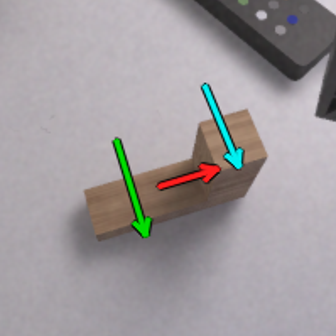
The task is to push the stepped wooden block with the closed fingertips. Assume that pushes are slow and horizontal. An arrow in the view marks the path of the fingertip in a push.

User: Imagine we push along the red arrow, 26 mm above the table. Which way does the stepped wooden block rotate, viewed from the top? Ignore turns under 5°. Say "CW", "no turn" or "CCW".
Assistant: no turn
